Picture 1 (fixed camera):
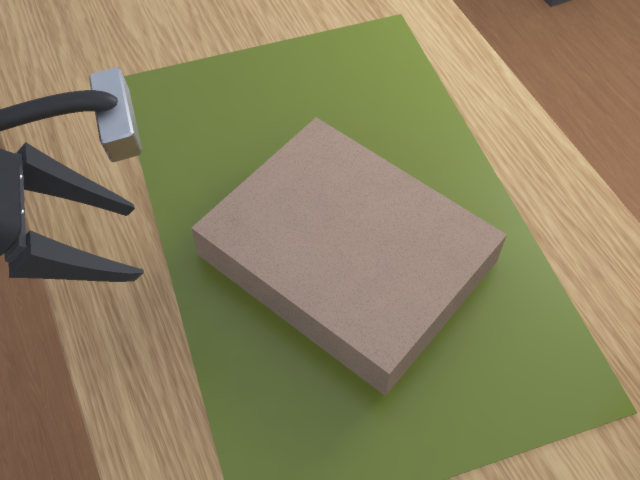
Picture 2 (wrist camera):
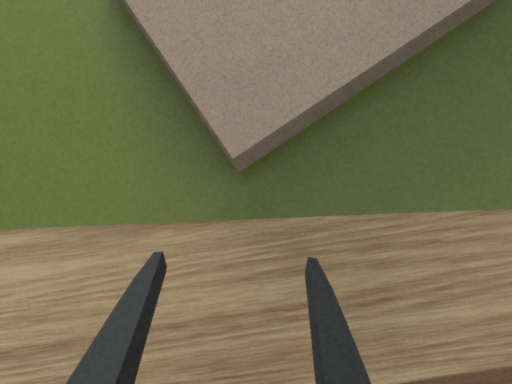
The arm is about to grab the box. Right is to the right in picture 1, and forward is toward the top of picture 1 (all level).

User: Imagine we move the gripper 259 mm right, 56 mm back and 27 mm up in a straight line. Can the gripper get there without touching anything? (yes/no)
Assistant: yes
